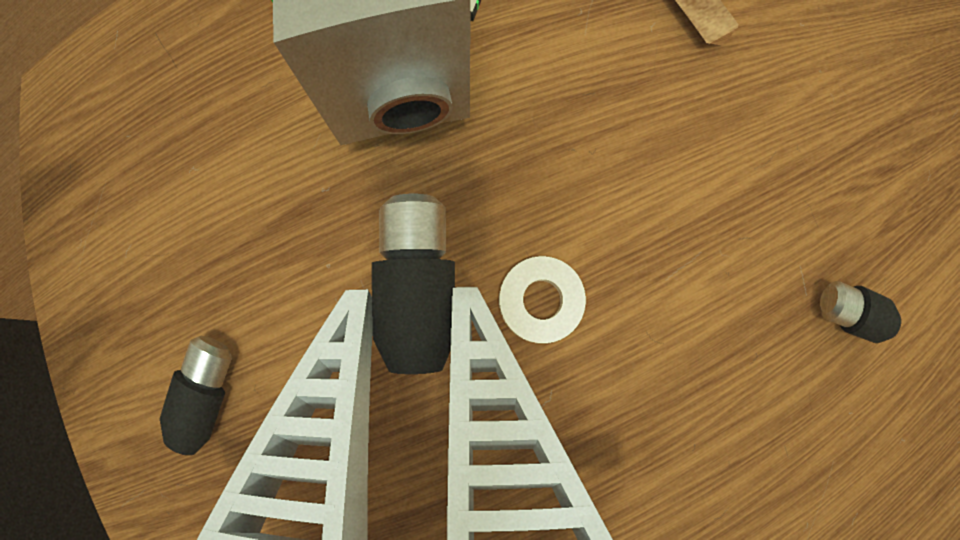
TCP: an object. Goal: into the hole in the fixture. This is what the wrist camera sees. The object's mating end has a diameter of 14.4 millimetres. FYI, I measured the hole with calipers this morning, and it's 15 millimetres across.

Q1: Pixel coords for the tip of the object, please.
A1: (412, 198)
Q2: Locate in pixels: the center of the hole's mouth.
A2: (411, 115)
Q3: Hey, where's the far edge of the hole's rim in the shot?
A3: (413, 127)
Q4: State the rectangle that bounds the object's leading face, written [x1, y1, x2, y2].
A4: [389, 193, 435, 203]
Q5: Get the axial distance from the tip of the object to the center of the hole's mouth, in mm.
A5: 24
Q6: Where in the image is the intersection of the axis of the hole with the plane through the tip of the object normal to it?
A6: (428, 205)
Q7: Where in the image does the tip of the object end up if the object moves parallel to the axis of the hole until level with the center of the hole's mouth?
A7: (395, 103)
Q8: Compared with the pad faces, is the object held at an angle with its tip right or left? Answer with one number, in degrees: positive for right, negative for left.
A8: 0
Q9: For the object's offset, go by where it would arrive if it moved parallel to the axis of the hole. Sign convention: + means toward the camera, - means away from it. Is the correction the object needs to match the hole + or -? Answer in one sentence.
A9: The correction is -.
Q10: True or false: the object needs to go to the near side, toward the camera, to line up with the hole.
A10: False
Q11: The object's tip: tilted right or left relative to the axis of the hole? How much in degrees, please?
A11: 10° right
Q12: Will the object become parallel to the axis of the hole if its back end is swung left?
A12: No
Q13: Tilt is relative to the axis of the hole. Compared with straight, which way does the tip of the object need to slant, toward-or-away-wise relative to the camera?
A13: Away from the camera
